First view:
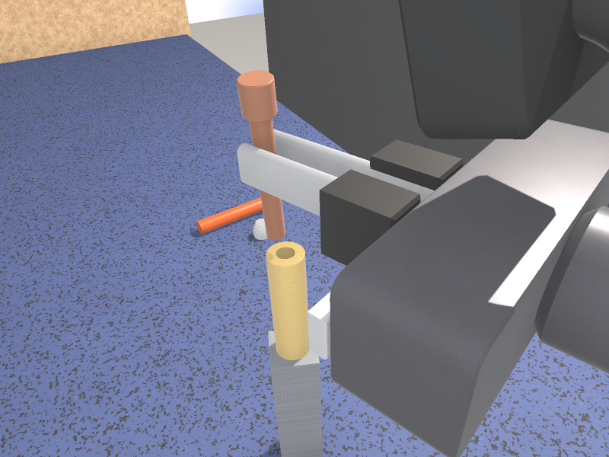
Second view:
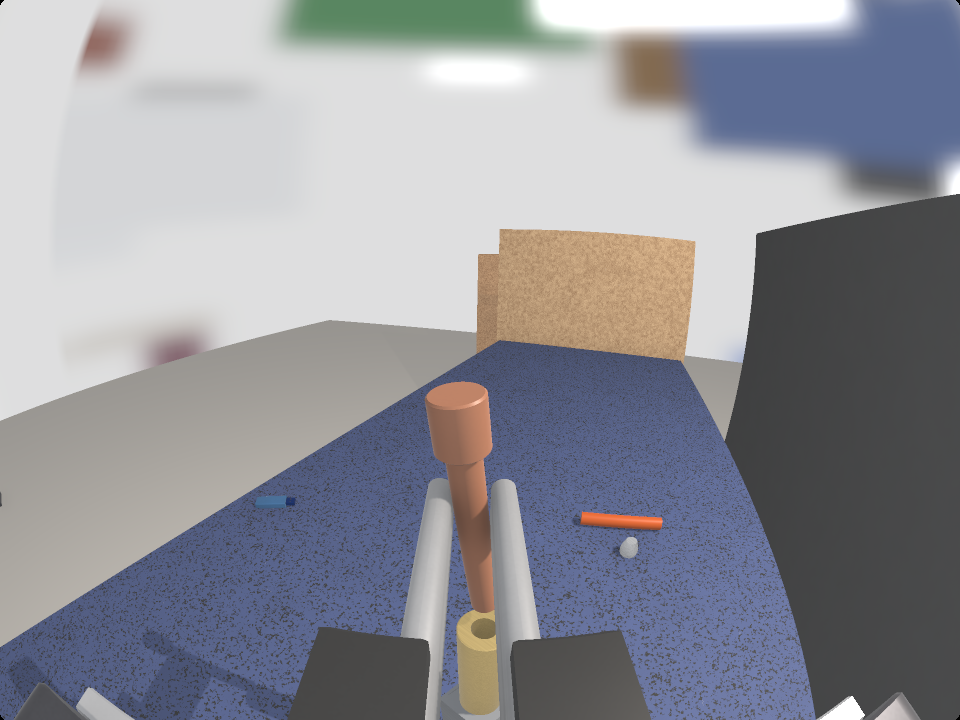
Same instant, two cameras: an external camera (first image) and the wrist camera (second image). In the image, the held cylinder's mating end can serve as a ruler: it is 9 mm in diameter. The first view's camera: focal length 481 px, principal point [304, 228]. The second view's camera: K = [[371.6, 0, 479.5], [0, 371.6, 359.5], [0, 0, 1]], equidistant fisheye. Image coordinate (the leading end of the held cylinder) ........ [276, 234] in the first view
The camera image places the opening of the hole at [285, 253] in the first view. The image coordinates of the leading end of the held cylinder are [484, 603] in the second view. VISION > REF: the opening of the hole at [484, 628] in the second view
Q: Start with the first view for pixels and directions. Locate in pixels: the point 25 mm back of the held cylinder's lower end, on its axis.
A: [270, 193]

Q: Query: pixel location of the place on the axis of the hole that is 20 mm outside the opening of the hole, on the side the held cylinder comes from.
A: [282, 218]

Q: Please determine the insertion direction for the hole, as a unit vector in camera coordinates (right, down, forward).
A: [0.04, 0.81, 0.58]

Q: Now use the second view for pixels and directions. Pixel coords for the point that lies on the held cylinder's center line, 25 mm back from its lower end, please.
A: [478, 558]

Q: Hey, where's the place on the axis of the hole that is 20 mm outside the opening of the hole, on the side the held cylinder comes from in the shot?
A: [486, 594]

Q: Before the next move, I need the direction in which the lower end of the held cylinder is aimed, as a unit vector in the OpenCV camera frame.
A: [0.09, 0.94, 0.33]

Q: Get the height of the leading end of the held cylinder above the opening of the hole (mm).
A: 8

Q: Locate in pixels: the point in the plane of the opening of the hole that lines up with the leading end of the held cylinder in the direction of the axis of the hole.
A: [484, 616]

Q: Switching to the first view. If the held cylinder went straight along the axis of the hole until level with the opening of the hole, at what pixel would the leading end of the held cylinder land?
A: [277, 248]

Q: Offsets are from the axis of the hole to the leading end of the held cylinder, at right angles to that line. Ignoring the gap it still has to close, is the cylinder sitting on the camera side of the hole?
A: No

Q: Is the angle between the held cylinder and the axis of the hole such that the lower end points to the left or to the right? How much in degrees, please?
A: 2° right

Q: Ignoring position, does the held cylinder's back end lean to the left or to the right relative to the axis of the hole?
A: Left

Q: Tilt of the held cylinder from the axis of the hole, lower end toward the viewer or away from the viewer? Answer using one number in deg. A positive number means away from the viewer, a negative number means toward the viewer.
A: 7

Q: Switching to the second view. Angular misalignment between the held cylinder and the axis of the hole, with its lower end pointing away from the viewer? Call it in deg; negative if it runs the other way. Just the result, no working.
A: 4

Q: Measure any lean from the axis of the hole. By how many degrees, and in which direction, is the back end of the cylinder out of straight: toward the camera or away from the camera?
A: 4°, toward the camera
